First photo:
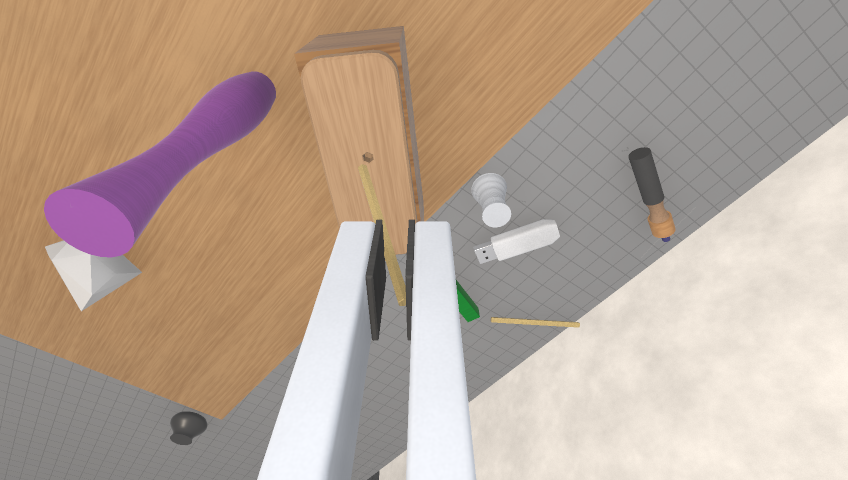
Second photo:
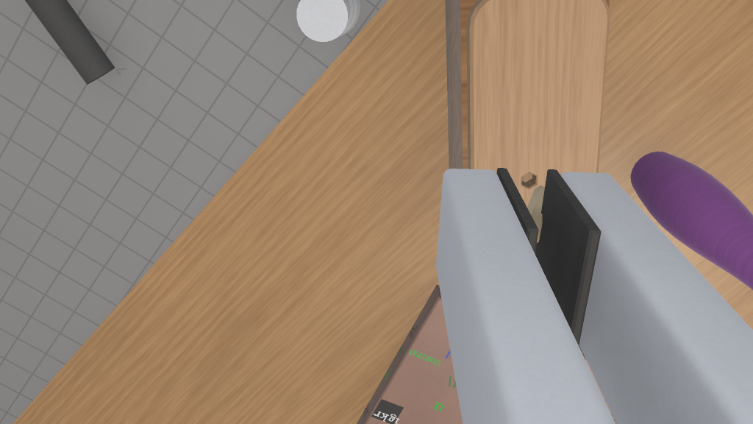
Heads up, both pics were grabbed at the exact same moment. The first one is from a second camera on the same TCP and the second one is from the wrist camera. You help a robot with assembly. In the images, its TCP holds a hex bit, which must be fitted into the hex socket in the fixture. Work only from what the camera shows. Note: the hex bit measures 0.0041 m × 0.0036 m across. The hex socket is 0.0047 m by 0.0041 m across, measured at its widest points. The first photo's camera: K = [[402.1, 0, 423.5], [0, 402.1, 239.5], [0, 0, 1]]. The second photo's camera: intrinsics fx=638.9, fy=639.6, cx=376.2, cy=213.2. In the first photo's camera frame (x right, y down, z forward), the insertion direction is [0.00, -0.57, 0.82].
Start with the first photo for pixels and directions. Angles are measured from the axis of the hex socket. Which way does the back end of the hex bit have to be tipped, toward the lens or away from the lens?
Toward the lens
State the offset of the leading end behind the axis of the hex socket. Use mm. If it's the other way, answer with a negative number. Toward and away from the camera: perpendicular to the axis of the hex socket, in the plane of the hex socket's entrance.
0.5
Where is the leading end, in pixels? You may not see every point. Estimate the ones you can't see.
[362, 167]
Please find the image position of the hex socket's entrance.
[368, 158]
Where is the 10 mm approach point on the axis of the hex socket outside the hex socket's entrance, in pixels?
[365, 168]
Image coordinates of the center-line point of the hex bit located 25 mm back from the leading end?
[375, 209]
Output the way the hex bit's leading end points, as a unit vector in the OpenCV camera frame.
[-0.28, -0.72, 0.63]
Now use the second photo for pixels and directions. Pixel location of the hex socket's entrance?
[529, 180]
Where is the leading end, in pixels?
[540, 192]
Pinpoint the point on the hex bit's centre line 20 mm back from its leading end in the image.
[538, 201]
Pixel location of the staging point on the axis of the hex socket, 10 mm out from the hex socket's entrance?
[536, 193]
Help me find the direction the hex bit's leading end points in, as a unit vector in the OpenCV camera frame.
[0.28, -0.15, 0.95]
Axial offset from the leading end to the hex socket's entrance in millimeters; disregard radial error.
9.5 mm
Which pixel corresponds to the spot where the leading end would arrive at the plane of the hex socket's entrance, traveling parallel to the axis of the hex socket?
[533, 180]
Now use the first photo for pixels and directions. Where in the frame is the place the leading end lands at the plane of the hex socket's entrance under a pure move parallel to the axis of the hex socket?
[365, 158]
